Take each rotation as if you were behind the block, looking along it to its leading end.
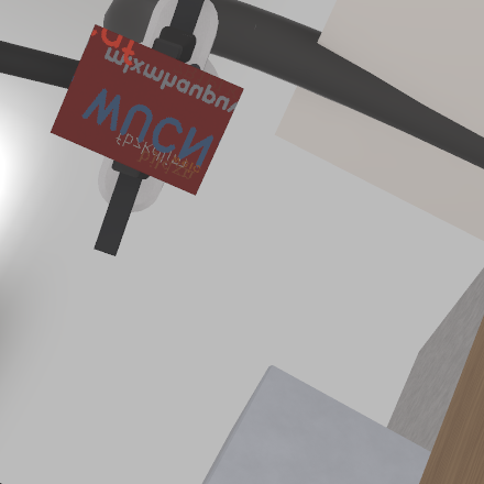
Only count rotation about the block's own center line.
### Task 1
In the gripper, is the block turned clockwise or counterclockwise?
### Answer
Counterclockwise

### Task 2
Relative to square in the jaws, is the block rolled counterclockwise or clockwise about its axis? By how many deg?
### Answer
Counterclockwise, 5 degrees
